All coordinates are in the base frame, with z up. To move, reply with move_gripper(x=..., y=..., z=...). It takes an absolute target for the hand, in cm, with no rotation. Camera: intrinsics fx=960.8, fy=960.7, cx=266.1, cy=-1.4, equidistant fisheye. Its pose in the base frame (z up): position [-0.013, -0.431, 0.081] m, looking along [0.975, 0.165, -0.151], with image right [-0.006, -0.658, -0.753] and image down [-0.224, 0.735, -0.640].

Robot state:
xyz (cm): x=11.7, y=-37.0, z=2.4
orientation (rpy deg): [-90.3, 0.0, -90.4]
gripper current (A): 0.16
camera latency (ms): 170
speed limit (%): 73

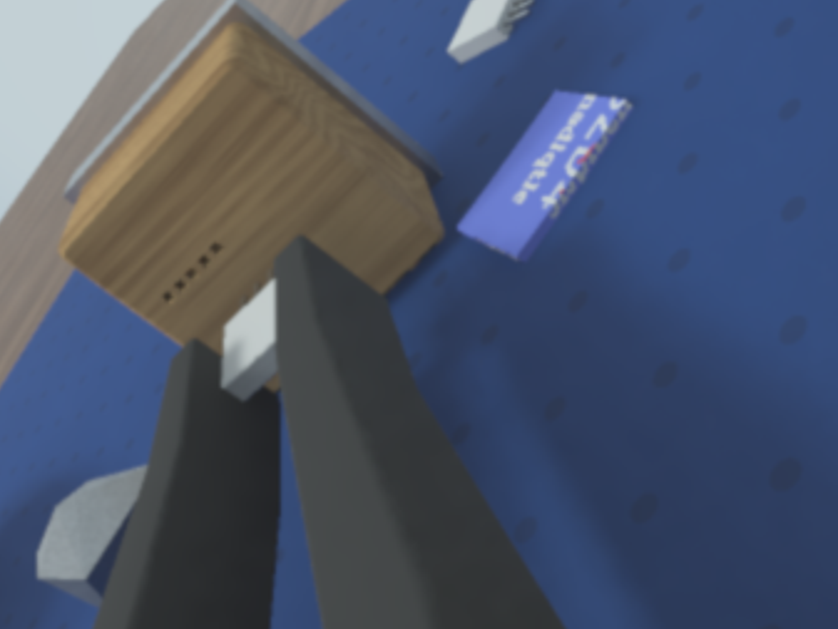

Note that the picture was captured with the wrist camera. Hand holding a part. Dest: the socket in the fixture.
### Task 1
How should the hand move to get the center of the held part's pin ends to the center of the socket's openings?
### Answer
move_gripper(x=12.5, y=-35.7, z=3.2)
